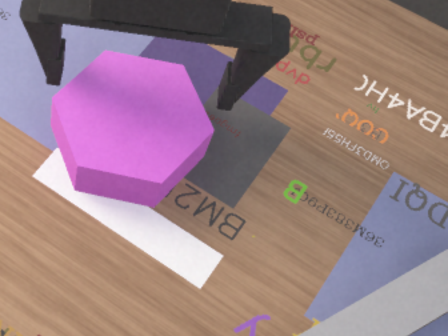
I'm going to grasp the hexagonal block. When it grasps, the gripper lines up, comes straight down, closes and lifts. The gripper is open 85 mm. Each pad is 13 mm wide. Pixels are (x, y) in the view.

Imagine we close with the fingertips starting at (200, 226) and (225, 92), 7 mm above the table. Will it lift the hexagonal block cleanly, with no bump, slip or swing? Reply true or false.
false
